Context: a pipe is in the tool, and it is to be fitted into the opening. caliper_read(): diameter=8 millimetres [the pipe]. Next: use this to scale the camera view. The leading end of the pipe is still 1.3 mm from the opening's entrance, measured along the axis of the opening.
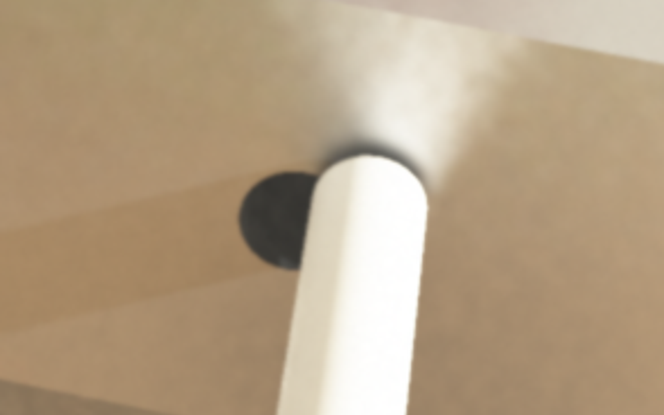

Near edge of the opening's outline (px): [301, 171]
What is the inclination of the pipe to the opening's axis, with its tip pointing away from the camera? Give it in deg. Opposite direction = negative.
-2.4
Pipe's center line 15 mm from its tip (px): [353, 315]
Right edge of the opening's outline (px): [353, 228]
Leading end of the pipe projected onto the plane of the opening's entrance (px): [369, 196]
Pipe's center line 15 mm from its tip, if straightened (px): [358, 308]
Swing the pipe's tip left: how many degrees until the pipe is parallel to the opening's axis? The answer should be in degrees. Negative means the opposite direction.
1.0
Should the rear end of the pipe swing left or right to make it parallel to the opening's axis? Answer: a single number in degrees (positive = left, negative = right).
-1.0
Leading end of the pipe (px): [368, 205]
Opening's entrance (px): [295, 221]
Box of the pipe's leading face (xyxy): [312, 157, 425, 252]
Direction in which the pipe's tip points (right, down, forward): [0.22, -0.47, 0.85]
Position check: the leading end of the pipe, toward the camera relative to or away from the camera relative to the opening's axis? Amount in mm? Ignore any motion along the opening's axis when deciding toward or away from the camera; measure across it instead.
2.8 mm toward
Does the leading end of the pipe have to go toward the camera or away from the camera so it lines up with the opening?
Away
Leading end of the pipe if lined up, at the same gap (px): [294, 229]
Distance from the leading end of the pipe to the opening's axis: 5.8 mm
